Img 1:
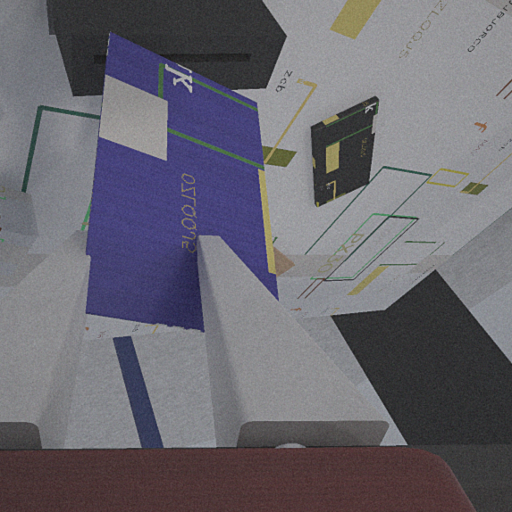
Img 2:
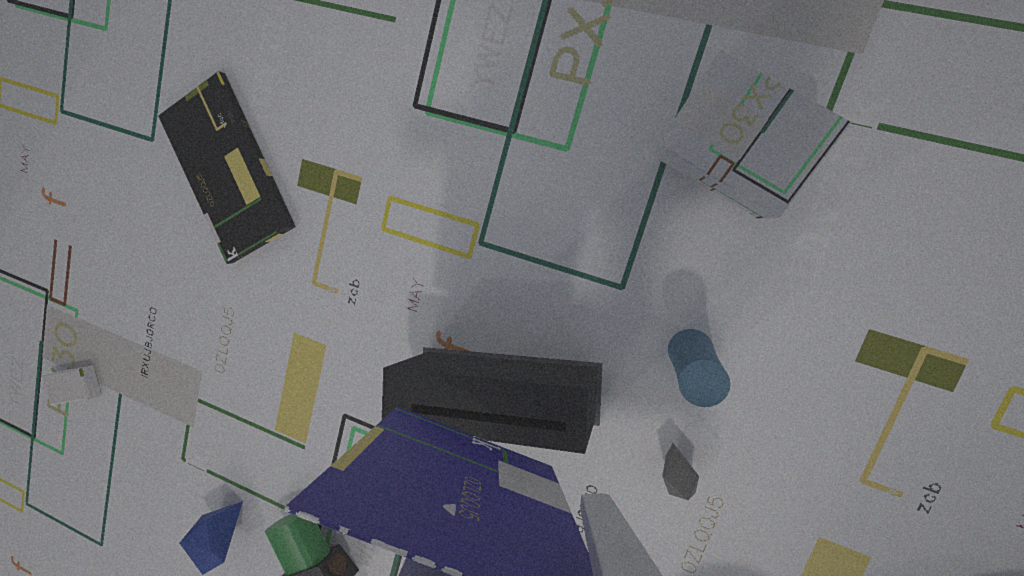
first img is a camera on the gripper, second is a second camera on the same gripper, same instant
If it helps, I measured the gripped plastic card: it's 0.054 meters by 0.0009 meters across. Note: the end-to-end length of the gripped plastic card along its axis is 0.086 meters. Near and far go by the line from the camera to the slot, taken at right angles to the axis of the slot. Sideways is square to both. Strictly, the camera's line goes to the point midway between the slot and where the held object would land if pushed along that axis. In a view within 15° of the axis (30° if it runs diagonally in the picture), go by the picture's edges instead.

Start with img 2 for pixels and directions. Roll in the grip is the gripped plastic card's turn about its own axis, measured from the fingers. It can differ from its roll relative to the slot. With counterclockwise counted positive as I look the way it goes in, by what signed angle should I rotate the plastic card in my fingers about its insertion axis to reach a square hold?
24.5°
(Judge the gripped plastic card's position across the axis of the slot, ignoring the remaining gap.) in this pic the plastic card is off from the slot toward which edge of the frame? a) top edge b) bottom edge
b
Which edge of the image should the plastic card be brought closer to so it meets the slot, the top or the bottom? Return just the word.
top
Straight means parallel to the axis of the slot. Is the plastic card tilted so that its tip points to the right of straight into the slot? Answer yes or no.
no
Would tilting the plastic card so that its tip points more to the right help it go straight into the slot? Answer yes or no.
yes
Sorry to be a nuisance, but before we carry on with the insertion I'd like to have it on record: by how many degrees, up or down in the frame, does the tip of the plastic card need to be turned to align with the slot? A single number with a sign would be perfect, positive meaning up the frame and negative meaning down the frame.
+5.4°
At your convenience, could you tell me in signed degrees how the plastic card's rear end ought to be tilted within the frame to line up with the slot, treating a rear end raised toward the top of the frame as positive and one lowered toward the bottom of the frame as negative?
-5.4°
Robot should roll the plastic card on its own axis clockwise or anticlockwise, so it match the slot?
anticlockwise
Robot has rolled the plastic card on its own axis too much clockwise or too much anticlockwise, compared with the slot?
clockwise
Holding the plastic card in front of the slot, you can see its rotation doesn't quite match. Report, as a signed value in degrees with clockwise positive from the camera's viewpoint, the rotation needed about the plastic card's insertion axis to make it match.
-18.0 degrees
